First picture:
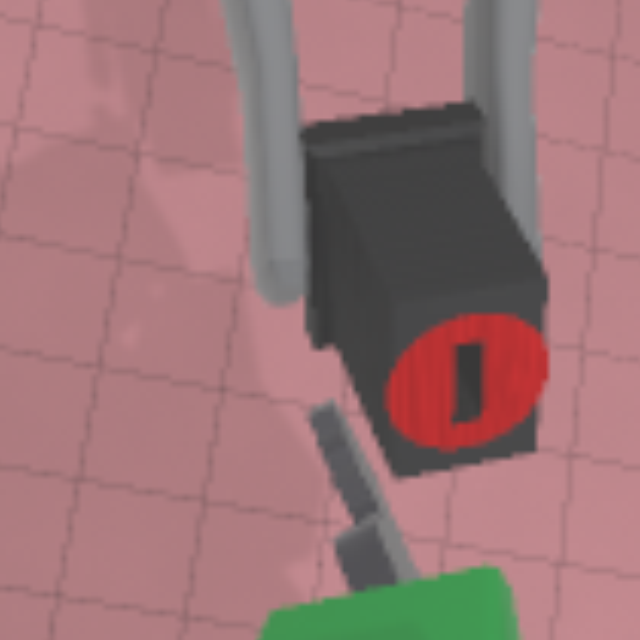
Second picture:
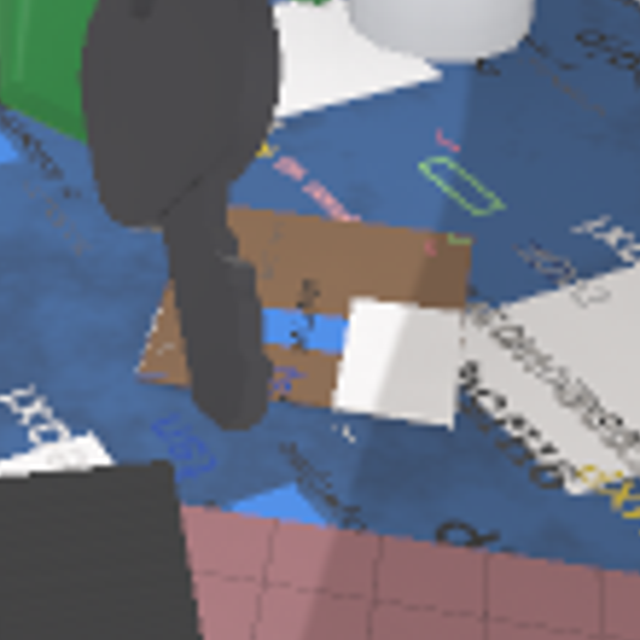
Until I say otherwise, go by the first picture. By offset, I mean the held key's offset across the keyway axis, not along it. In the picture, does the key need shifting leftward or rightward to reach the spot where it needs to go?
It needs shifting rightward.

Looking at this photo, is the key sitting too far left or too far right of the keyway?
It's sitting too far left.

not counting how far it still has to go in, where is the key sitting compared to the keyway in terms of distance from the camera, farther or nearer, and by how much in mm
nearer, 7 mm

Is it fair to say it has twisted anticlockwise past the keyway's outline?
Yes
